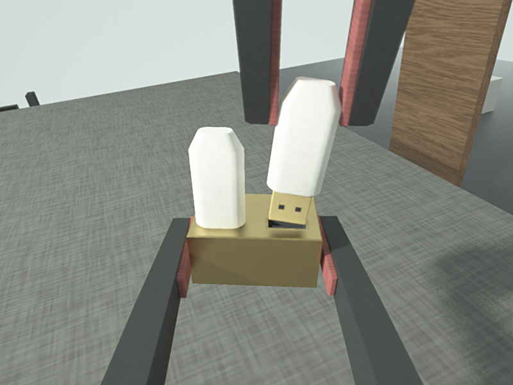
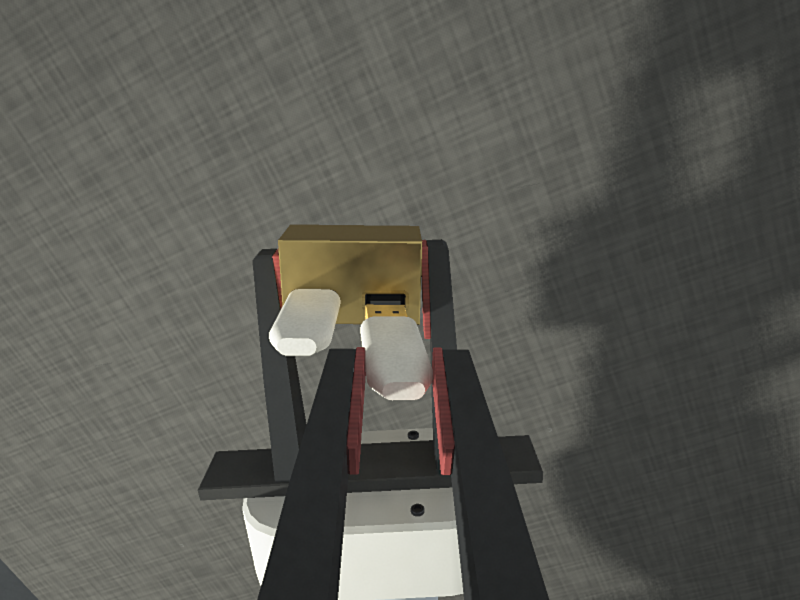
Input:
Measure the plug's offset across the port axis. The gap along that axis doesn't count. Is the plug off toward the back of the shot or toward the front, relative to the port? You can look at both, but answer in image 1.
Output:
Toward the front

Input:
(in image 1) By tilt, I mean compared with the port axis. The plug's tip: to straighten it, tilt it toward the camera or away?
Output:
Toward, by 2°.

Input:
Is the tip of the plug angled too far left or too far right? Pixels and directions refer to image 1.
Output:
Too far left

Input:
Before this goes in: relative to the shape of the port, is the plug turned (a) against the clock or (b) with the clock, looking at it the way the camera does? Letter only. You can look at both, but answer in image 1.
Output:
b

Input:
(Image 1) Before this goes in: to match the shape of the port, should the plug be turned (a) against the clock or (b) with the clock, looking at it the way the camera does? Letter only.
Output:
a

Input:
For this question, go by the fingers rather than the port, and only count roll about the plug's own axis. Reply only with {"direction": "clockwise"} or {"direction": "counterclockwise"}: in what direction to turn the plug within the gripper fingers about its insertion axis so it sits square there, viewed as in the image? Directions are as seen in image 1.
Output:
{"direction": "counterclockwise"}
